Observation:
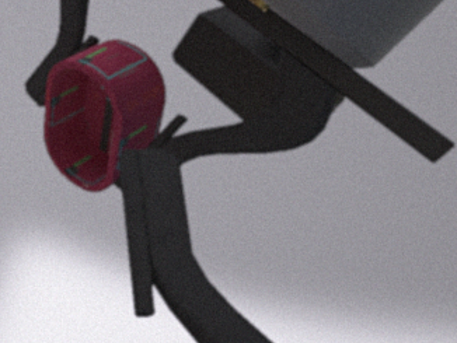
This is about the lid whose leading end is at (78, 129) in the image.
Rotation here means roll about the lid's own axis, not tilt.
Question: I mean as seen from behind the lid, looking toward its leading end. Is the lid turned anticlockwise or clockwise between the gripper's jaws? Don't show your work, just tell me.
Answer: Clockwise
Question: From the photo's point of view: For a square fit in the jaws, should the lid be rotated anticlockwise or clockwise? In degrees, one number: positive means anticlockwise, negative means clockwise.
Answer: -17
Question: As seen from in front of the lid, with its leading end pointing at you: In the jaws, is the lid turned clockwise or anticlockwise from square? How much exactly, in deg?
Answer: 17° anticlockwise
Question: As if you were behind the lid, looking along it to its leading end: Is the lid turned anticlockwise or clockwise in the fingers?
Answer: Clockwise
